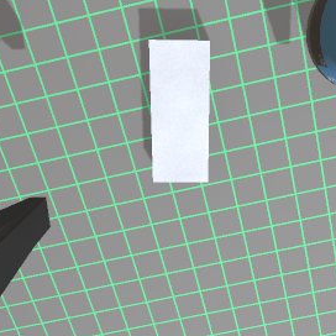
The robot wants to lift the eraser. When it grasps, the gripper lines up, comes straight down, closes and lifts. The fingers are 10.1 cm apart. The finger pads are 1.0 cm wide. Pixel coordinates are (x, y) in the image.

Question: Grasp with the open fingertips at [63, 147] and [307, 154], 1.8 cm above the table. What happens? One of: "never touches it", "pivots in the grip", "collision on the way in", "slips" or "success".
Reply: never touches it
